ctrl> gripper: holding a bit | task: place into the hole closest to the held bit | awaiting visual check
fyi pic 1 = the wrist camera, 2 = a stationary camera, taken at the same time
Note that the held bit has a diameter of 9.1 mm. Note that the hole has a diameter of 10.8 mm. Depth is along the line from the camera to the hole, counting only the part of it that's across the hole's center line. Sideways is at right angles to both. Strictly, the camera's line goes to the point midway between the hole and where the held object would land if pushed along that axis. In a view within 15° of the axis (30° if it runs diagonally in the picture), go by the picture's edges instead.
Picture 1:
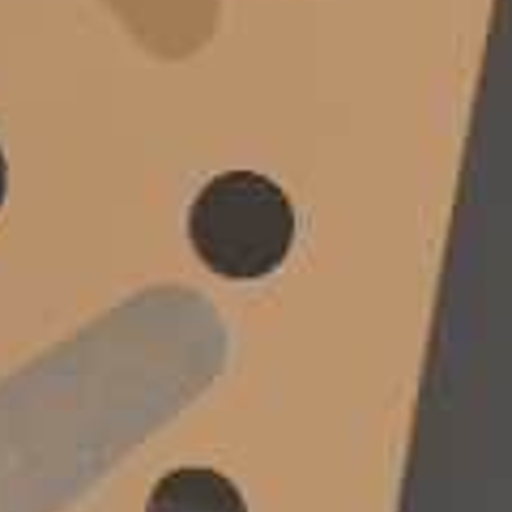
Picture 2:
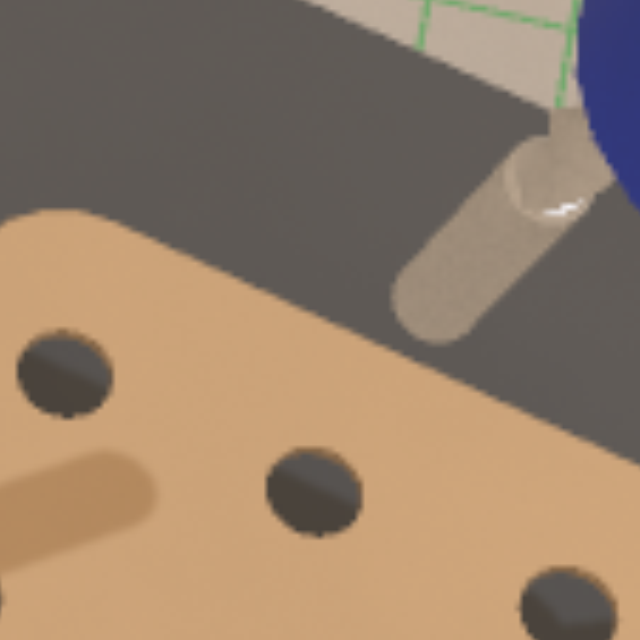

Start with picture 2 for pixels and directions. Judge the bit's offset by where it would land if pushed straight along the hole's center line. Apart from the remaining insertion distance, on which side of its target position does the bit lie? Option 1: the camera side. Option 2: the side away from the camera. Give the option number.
2
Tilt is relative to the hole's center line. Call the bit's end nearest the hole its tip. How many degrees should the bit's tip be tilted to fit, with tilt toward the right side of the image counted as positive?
8°
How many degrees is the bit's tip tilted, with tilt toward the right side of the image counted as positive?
-8°
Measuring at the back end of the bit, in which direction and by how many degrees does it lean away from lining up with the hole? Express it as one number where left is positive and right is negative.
-8°
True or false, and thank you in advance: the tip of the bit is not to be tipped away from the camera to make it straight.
True
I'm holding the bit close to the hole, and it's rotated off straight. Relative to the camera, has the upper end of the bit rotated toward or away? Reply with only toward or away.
toward
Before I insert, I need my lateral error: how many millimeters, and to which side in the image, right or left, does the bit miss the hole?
4 mm, right
